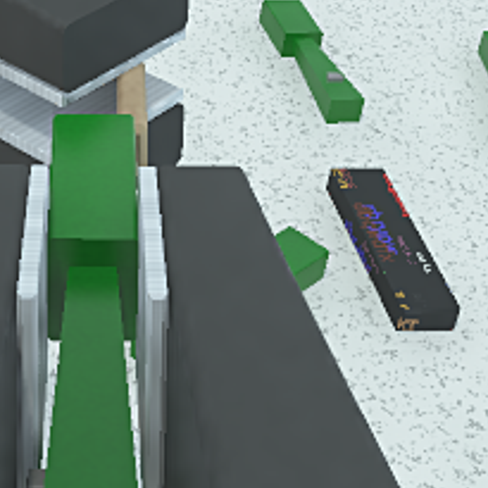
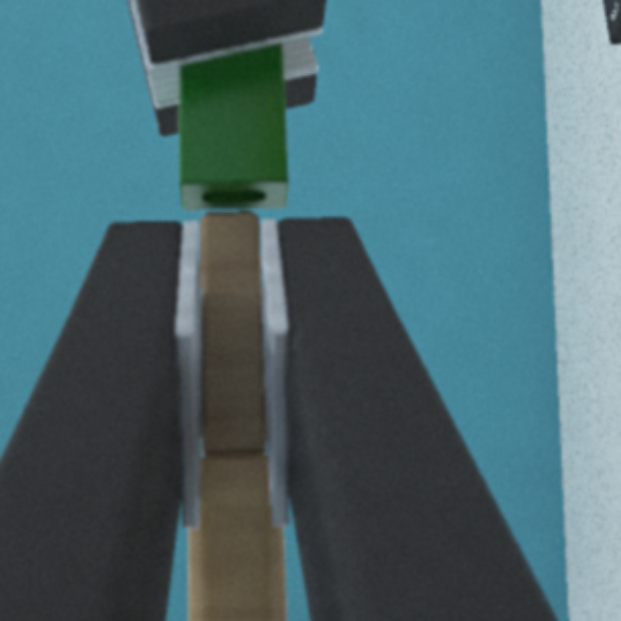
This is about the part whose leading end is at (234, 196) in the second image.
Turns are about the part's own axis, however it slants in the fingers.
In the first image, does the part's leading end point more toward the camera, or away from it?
Away
